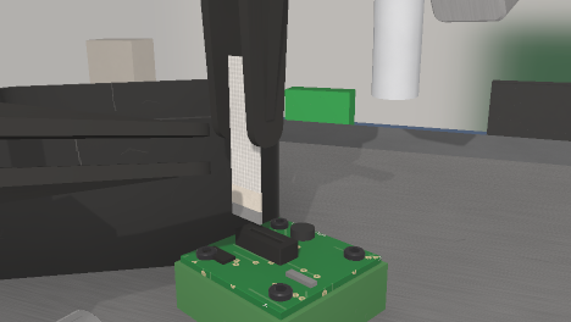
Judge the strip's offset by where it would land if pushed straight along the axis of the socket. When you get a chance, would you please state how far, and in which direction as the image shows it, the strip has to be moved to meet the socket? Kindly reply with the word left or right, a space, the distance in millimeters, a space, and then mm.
right 5.6 mm
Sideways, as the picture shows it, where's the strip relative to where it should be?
Too far left
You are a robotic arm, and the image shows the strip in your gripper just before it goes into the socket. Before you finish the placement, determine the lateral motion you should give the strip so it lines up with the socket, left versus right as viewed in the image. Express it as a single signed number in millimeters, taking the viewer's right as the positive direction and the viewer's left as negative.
+5.6 mm
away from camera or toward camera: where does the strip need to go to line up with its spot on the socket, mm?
toward camera, 8.6 mm
